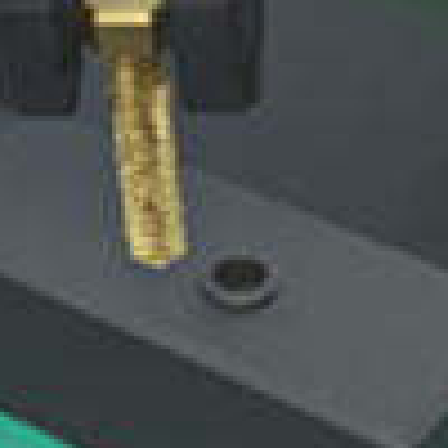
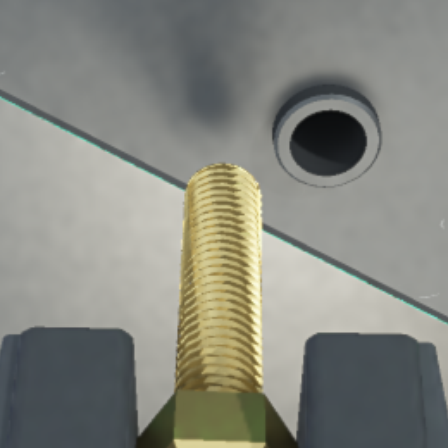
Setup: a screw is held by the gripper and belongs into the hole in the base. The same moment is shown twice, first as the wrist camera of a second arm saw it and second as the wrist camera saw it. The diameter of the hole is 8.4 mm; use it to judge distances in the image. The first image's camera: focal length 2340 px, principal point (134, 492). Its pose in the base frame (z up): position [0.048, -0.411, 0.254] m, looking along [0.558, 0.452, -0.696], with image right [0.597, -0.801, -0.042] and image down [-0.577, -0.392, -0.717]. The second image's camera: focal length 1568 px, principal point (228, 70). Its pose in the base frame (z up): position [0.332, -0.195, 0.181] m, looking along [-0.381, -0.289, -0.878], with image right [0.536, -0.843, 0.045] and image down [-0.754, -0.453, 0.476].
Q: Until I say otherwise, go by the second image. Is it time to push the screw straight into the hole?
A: Not yet. Tilt the screw's back end 3.2 deg right, pivoting on its leading end. Shift the screw 11.8 mm right. Then guide it straight in.
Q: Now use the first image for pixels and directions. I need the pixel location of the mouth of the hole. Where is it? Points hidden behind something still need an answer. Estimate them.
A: (239, 274)
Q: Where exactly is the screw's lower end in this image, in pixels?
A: (157, 247)
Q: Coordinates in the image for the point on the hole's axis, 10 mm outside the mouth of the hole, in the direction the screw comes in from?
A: (238, 220)
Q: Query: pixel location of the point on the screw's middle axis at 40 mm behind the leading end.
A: (130, 15)
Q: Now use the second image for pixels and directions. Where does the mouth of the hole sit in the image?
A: (328, 143)
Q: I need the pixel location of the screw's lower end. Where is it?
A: (222, 192)
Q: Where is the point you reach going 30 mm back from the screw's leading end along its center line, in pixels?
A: (218, 387)
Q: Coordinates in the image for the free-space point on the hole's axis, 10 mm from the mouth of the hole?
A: (338, 194)
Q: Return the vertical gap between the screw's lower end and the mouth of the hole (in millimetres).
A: 6.3 mm
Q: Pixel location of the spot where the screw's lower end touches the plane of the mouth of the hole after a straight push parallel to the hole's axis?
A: (220, 160)
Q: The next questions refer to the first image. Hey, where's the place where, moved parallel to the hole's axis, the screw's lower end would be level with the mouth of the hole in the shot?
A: (159, 281)
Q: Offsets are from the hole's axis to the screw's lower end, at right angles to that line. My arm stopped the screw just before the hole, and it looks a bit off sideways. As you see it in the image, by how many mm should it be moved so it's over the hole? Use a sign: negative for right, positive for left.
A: -11.8 mm
